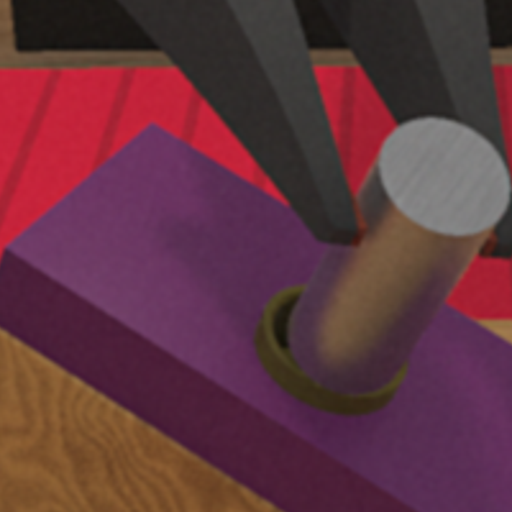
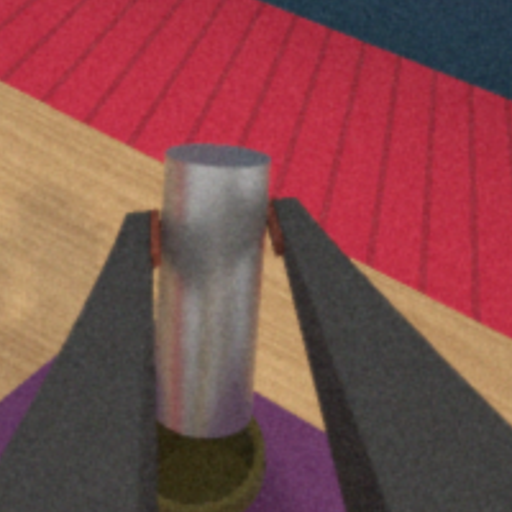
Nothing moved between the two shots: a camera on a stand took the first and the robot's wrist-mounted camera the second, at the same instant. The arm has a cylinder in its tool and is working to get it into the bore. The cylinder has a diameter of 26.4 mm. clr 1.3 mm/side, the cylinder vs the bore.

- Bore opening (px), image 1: (336, 339)
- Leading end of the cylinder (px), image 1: (346, 339)
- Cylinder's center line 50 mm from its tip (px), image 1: (418, 220)
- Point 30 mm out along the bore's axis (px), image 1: (386, 240)
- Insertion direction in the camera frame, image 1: [-0.36, 0.78, 0.51]
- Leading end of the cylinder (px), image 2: (201, 405)
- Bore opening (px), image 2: (196, 445)
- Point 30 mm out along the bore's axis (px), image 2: (186, 357)
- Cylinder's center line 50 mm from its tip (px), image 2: (213, 219)
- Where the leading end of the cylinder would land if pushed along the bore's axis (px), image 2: (203, 422)
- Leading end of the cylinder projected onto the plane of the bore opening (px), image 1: (335, 360)
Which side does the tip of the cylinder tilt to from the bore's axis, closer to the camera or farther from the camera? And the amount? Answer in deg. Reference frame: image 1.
Farther, 19°
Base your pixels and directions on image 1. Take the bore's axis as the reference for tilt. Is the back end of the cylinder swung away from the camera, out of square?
No
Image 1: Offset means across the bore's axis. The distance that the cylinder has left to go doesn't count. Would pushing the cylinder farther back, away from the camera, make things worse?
No
